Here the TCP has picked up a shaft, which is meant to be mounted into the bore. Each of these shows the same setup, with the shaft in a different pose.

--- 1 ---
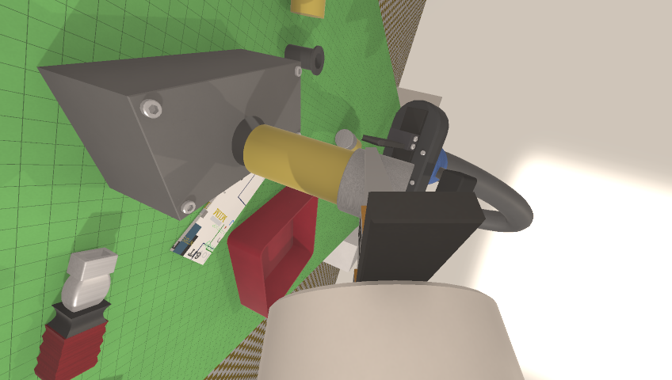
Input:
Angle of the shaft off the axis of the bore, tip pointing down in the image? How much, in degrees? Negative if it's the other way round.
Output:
0

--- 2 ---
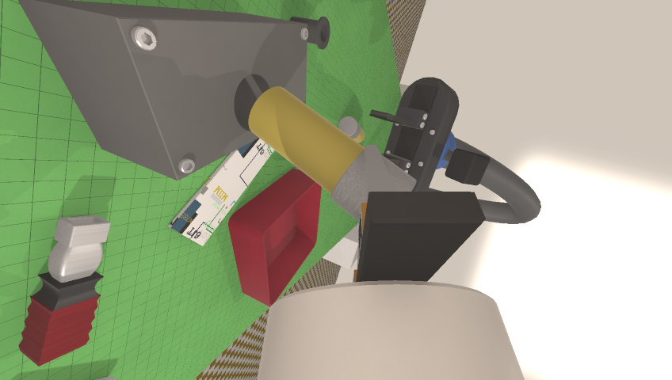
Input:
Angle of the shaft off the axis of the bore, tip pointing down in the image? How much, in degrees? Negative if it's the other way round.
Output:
-19

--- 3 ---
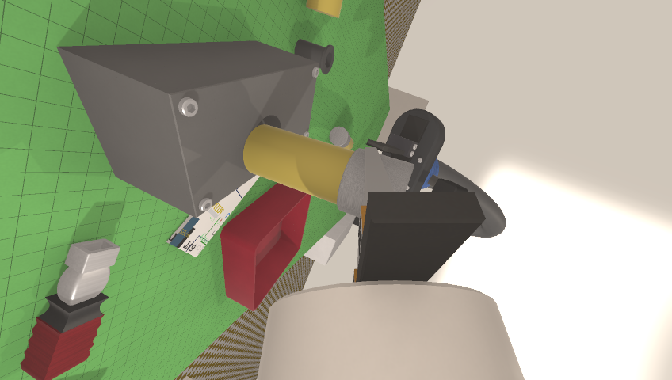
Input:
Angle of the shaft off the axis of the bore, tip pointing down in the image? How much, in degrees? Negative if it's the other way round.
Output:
+4

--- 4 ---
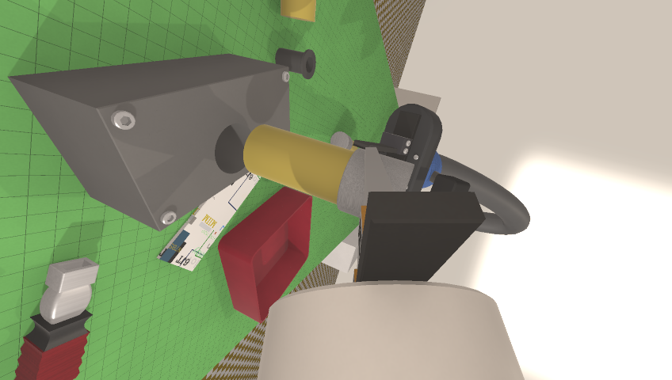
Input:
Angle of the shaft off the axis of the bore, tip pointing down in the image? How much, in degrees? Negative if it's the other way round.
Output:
0

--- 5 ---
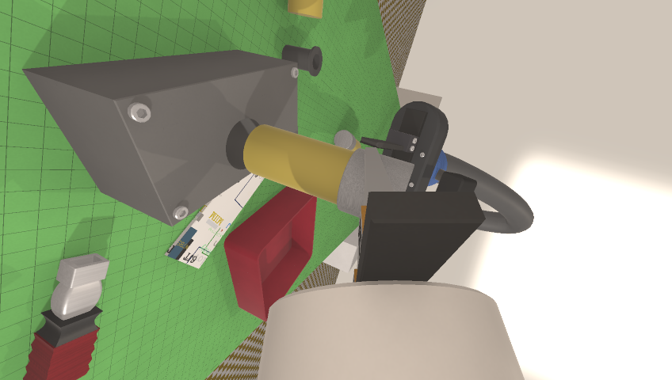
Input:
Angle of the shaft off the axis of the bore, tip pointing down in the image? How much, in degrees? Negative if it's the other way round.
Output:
0

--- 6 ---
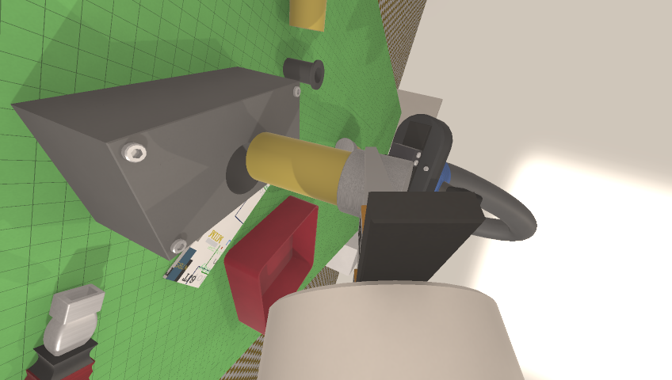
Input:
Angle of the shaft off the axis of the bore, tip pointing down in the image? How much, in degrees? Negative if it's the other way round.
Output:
+3
